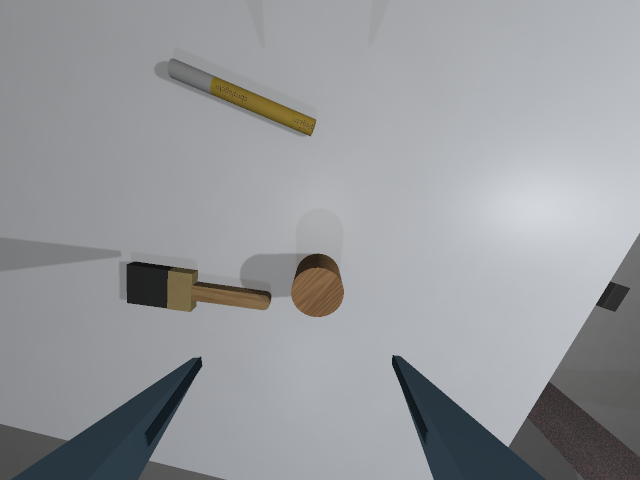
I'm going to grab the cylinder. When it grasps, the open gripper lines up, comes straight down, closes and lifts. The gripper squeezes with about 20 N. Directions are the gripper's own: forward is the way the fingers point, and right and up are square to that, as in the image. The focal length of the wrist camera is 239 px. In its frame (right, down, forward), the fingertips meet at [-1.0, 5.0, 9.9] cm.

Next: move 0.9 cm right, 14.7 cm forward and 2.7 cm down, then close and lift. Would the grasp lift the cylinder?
Yes.
